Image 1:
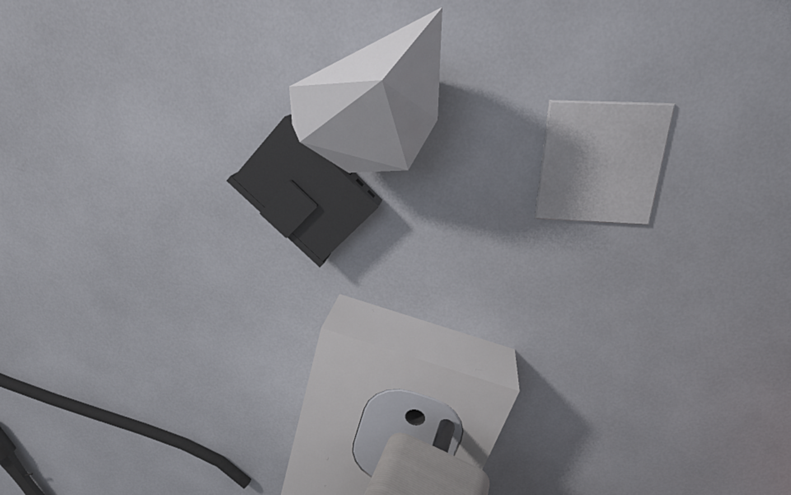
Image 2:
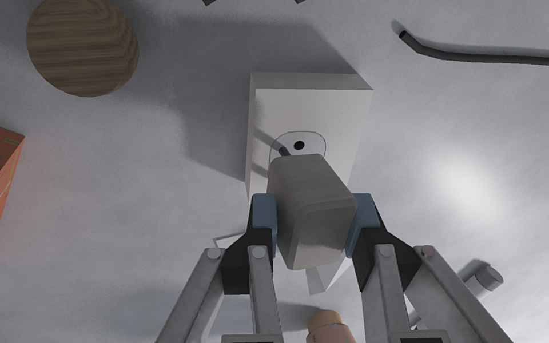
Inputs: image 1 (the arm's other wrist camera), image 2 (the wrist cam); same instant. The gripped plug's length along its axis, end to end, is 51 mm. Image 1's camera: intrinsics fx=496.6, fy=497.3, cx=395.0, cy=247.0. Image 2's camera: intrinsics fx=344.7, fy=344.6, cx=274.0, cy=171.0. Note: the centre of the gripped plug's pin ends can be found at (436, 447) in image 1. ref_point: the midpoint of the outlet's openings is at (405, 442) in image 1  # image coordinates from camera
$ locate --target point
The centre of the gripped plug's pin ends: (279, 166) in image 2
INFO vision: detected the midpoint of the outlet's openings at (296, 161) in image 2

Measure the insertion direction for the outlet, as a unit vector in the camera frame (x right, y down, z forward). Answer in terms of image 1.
[0.15, -0.38, 0.91]
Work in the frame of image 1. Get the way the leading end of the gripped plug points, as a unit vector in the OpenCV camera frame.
[0.30, -0.36, 0.88]
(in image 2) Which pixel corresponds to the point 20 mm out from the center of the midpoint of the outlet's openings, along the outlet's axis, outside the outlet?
(306, 186)
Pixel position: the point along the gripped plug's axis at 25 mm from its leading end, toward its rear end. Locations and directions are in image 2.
(298, 197)
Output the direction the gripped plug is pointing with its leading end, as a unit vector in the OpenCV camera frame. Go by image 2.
[-0.32, -0.57, 0.76]
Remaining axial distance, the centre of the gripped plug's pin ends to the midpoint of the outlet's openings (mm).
1 mm
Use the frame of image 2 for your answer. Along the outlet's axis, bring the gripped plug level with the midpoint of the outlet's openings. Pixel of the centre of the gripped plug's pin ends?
(279, 165)
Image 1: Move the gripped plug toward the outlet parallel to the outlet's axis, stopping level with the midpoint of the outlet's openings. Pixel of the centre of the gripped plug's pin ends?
(436, 446)
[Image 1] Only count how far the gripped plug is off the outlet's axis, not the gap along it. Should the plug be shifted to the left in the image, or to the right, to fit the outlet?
It should be shifted to the left.
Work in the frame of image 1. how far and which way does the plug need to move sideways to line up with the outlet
9 mm left
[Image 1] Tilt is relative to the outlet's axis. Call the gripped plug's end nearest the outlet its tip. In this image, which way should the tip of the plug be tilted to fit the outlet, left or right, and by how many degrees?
Left, 9 degrees
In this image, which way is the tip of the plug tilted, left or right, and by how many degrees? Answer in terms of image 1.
Right, 9 degrees
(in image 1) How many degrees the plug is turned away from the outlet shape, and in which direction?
2° clockwise
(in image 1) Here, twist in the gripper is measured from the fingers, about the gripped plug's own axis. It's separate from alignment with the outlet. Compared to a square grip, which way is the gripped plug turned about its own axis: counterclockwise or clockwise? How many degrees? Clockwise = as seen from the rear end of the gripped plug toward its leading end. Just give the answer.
5° clockwise
